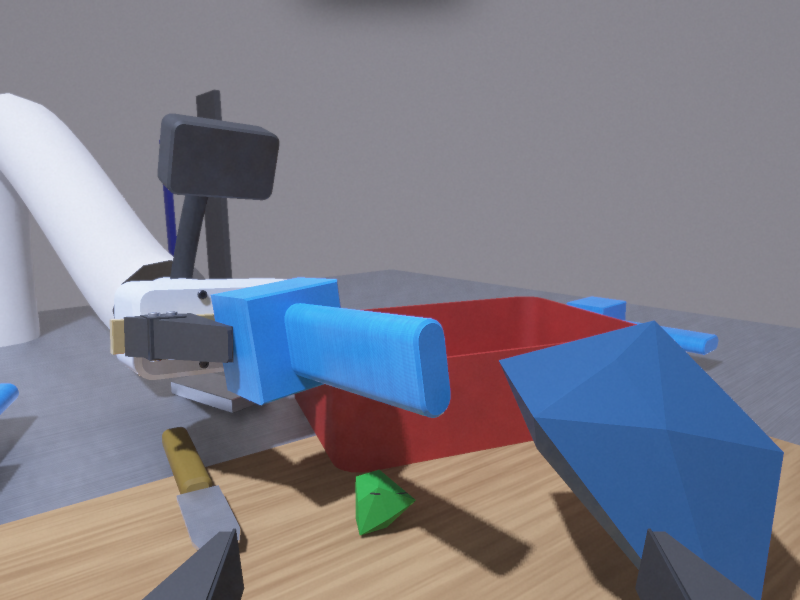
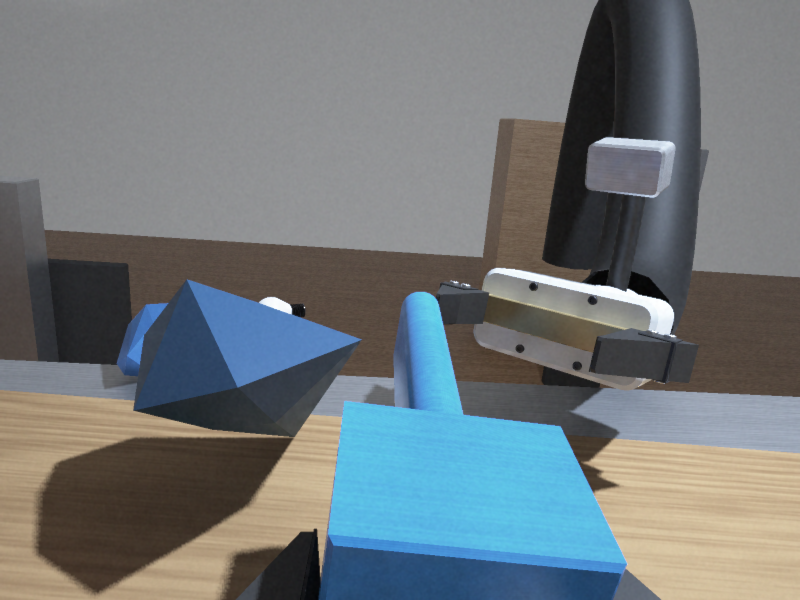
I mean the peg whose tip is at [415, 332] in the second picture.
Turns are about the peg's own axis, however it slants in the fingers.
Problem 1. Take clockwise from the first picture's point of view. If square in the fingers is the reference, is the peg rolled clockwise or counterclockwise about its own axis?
counterclockwise

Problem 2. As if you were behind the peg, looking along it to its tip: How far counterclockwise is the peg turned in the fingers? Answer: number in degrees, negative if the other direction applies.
-9
